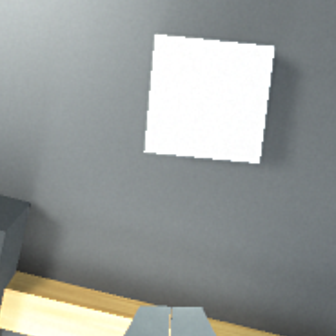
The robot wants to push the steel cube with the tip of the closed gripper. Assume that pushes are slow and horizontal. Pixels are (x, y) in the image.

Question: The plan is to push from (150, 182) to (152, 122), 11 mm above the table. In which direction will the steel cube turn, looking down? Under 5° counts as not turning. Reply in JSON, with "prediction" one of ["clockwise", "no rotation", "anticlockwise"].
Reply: {"prediction": "clockwise"}

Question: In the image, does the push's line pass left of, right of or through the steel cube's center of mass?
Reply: Left of it

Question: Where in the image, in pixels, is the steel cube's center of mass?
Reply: (205, 94)

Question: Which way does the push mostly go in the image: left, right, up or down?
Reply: up
